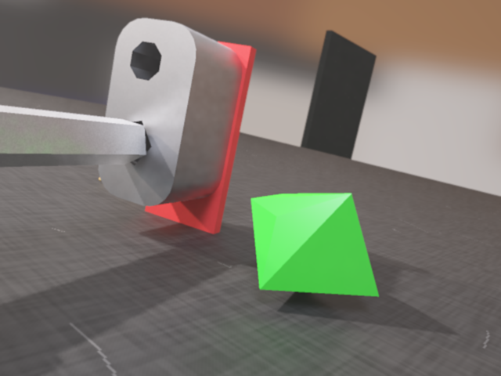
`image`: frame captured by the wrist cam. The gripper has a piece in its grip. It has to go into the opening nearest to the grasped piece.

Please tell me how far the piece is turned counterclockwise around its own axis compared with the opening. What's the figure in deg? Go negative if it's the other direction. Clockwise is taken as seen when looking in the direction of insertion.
-20
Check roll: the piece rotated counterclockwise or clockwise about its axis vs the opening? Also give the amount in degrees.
Clockwise, 20°
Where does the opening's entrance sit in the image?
(132, 141)
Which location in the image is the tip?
(130, 141)
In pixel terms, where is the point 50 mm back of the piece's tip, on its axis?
(10, 135)
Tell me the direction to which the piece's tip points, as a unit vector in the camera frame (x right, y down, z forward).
[0.41, -0.06, 0.91]
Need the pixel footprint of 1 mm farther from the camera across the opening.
2.1
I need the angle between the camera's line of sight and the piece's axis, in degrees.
39°
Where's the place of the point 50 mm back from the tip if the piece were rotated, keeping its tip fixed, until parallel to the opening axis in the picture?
(10, 135)
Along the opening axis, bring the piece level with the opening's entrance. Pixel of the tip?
(132, 141)
